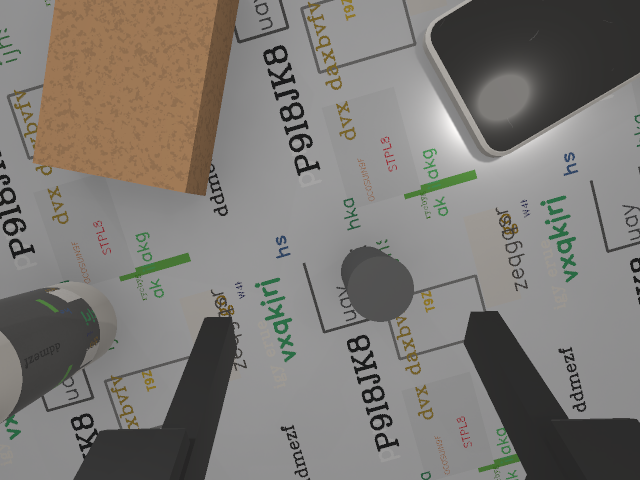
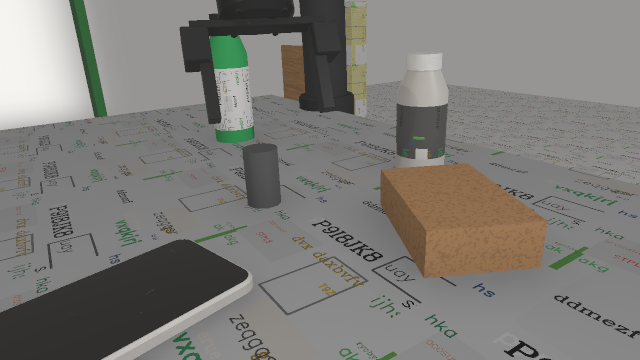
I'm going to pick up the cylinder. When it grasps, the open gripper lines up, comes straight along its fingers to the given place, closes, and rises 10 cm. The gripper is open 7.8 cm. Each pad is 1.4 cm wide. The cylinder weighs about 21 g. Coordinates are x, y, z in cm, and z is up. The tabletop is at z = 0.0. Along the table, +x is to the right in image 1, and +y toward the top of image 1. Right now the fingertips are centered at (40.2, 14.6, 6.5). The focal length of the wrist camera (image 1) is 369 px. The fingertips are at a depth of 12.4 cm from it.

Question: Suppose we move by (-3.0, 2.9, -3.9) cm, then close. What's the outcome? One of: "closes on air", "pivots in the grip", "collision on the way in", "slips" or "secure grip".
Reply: collision on the way in

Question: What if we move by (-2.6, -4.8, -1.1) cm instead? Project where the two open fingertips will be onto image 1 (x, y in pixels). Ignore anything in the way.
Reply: (173, 447) and (381, 442)

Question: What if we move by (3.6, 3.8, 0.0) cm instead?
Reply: (343, 217) and (579, 212)

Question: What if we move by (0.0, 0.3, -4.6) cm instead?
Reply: (257, 294) and (426, 290)

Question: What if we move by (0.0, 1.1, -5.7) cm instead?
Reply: (260, 271) and (420, 268)
